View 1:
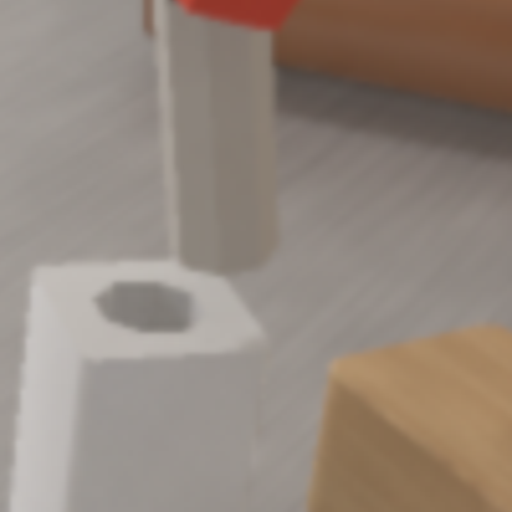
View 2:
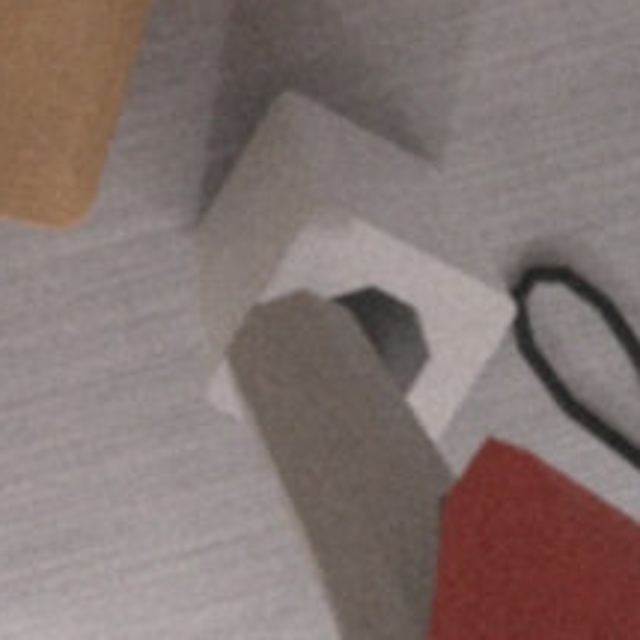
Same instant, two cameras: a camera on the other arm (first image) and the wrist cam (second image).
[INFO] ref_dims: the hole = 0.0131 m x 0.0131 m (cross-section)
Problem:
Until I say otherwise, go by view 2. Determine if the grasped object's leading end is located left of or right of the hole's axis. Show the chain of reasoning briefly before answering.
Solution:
Tip at (292, 353), hole at (362, 351)
Gap along the axis ≈ 7.4 mm
Pushed straight in, it lands at (284, 317)
Its miss has a component of 66.5 px left
Scale that way ≈ 10.04 px/mm
Offset = 66.5 / 10.04 = 6.6 mm
=> left
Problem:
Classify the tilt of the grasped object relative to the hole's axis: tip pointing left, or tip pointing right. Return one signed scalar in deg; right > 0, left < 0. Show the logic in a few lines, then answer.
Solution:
Tip at (292, 353)
30 mm back along its center line: (404, 564)
If it were straight, that would be at (334, 549)
The difference has a component of 63.6 px right
At about 13.51 px/mm, that's 63.6 / 13.51 = 4.7 mm
Its back end leans asin(4.7 / 30) = 9° that way, so its tip points left
=> -9
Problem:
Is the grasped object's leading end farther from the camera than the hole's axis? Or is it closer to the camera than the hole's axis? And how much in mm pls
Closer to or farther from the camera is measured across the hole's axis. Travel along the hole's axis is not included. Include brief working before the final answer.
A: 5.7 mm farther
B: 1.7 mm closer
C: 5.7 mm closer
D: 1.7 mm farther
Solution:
View 2: tip at (292, 353), hole at (362, 351)
View 1: tip at (223, 247), hole at (149, 306)
Let g be the gap along the axis, d the offset away from view 2's camera, and s the offset to the right in view 2
s ≈ -6.6 mm
In view 2 it looks -1.8 mm out along the axis: 0.48 g + 0.88 d + 0.04 s = -1.8
In view 1 it looks 8.2 mm out along the axis: 0.89 g + 0.19 d - 0.42 s = 8.2
Solving: g = 7.3 mm, d = -5.7 mm
=> C
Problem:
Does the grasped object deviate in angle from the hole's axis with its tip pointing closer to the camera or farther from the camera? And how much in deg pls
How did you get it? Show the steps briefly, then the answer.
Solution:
If it were straight, the grasped object would be seen about 28° from end-on
It's seen about 35° from end-on
Its back end leans 35 - 28 = 7° farther from the camera, so its tip points closer to the camera
=> closer, 7 degrees
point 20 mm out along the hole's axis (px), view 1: (168, 156)
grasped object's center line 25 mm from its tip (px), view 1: (214, 63)
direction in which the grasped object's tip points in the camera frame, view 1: [0.09, 0.90, 0.43]
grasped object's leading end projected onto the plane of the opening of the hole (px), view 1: (216, 300)
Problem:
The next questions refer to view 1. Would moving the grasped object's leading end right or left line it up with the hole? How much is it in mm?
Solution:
left, 7.9 mm
